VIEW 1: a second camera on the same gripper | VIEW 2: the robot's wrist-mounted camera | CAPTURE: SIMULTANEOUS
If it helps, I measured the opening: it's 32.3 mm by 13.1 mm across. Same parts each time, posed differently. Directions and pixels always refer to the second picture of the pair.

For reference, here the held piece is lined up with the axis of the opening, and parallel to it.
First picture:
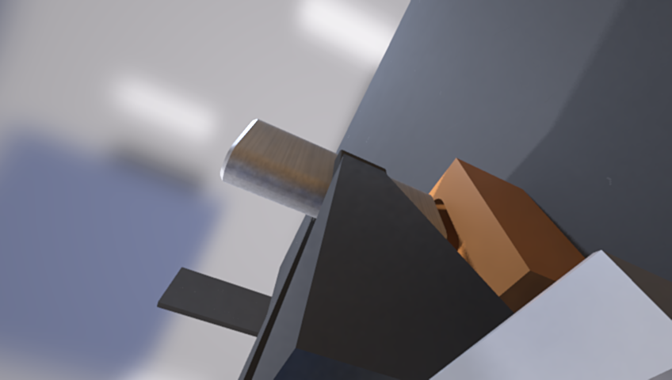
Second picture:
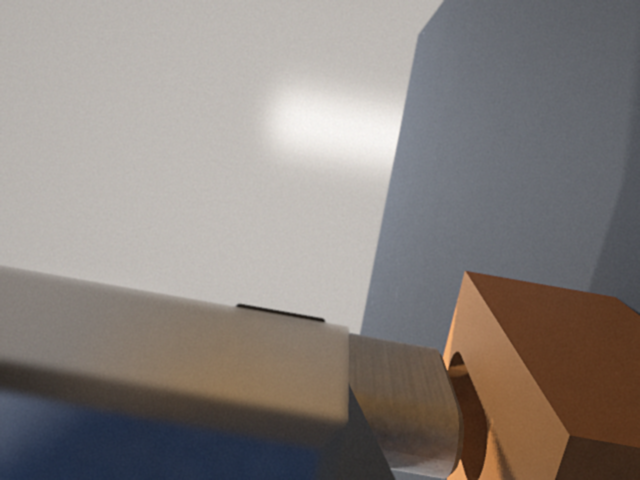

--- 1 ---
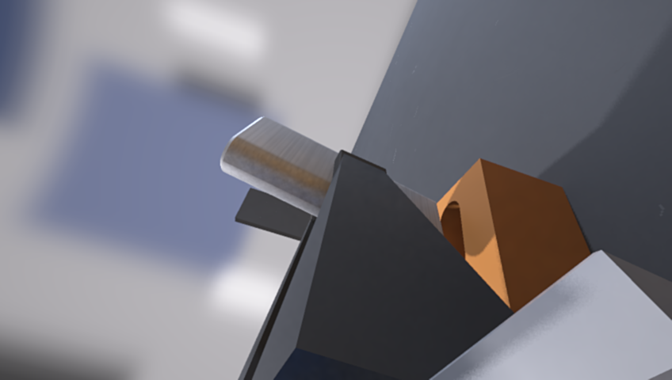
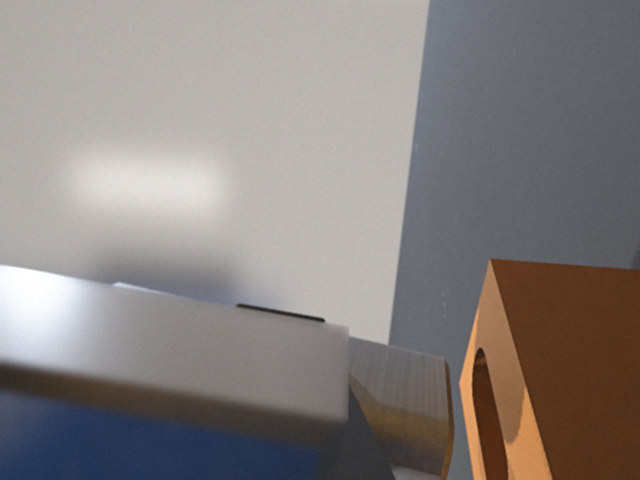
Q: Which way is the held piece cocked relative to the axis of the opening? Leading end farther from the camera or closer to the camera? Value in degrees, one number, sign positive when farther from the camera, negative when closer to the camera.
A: -2
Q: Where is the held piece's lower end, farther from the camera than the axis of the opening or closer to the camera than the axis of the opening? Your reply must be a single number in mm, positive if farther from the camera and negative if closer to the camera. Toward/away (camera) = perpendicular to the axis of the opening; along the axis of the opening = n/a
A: 0.0
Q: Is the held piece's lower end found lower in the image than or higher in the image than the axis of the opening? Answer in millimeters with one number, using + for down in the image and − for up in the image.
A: 0.0
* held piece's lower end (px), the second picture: [444, 419]
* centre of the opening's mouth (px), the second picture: [487, 423]
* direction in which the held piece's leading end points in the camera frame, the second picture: [0.97, 0.20, -0.14]

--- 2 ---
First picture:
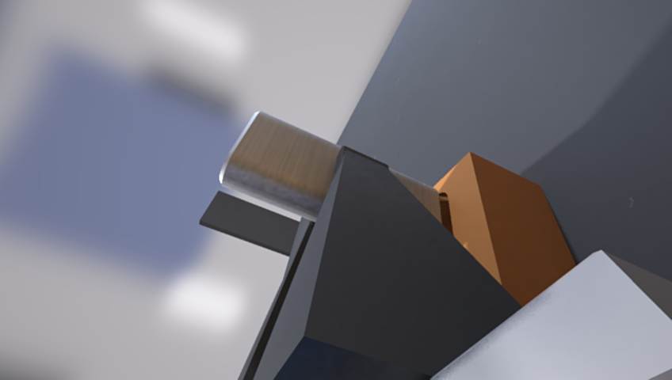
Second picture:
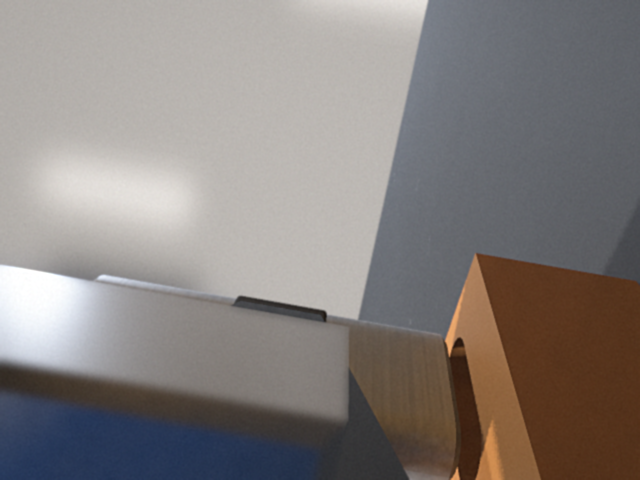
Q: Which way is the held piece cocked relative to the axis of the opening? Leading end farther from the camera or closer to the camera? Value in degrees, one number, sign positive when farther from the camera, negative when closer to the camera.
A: 0
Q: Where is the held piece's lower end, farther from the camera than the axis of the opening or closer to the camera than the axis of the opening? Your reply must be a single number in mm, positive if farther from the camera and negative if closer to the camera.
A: 0.0
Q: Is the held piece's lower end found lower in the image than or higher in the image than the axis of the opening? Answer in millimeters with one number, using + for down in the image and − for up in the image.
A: 0.0
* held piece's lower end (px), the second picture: [445, 403]
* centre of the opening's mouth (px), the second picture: [461, 406]
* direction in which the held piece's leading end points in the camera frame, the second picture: [0.98, 0.17, -0.01]

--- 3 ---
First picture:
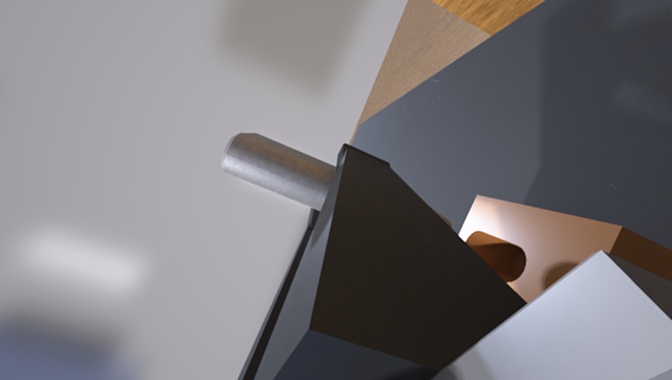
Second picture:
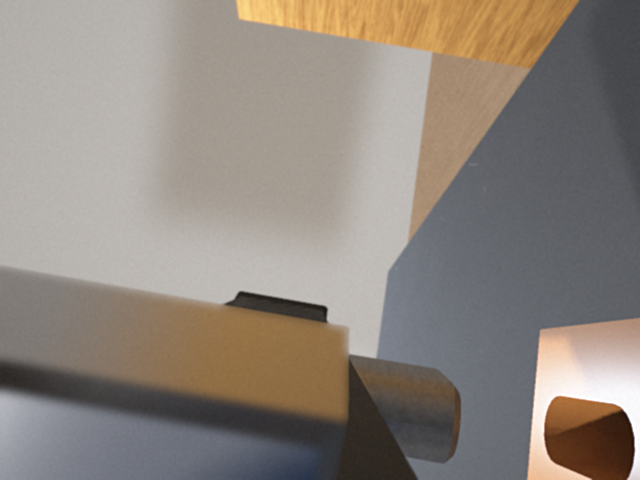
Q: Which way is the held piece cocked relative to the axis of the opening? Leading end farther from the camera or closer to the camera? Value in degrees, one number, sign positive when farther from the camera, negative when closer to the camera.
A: -5
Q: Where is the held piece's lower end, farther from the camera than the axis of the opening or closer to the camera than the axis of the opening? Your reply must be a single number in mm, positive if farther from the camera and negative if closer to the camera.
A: 0.1
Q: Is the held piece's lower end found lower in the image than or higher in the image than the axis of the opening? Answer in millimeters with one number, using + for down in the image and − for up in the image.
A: 0.0
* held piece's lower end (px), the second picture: [445, 411]
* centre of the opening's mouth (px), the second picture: [582, 436]
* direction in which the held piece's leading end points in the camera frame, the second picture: [0.98, 0.15, -0.10]

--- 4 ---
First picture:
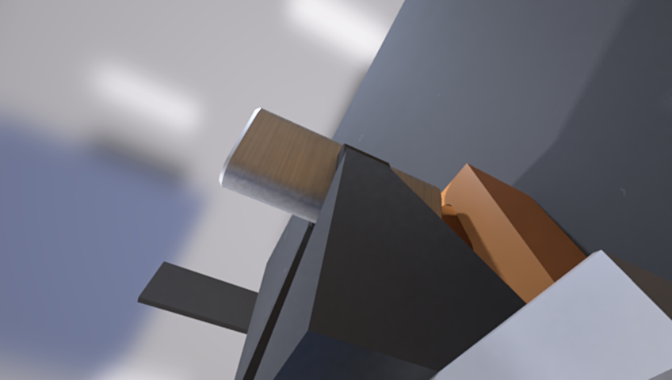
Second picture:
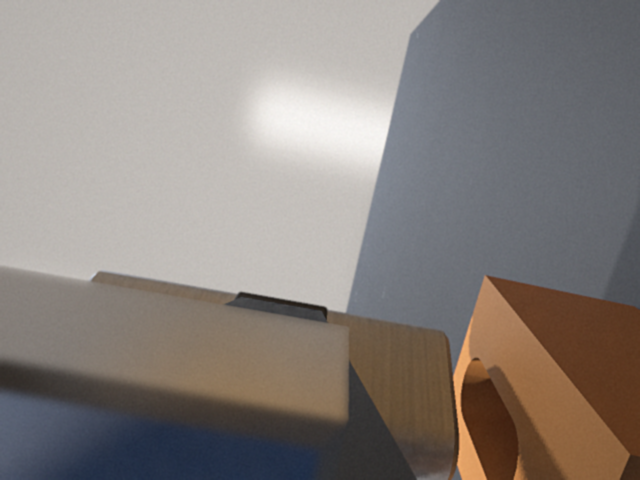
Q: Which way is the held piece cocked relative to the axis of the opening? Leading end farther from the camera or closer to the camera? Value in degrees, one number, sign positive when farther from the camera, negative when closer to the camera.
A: -3
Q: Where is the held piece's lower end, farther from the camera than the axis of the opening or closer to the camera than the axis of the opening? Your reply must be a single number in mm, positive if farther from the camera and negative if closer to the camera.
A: 2.4
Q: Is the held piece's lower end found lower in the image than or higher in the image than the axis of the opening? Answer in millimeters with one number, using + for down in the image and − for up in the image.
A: -1.5
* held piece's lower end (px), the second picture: [446, 402]
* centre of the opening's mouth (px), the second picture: [485, 418]
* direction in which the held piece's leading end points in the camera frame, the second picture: [0.98, 0.17, -0.01]

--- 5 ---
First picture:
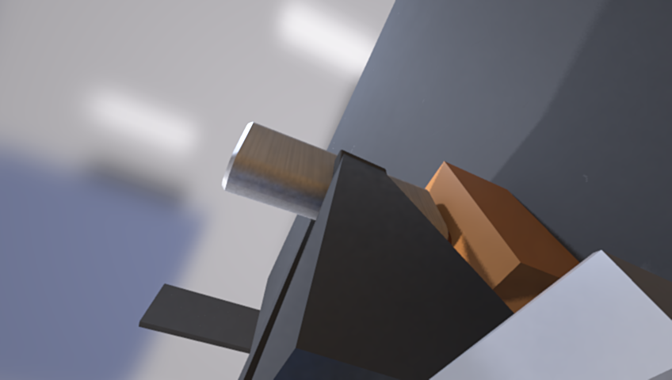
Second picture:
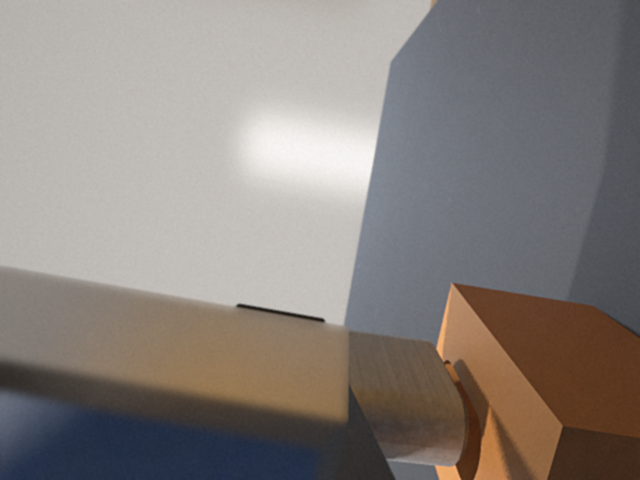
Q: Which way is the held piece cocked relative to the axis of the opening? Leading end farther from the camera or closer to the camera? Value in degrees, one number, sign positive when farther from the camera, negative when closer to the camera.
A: 3
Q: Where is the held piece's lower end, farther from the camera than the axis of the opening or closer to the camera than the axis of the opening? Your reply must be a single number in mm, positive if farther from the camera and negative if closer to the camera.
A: -1.6
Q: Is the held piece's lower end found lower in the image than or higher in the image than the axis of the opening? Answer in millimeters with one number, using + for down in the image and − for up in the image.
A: -3.0
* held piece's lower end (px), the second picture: [443, 397]
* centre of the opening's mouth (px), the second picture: [455, 415]
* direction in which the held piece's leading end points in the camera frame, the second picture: [0.99, 0.15, 0.09]
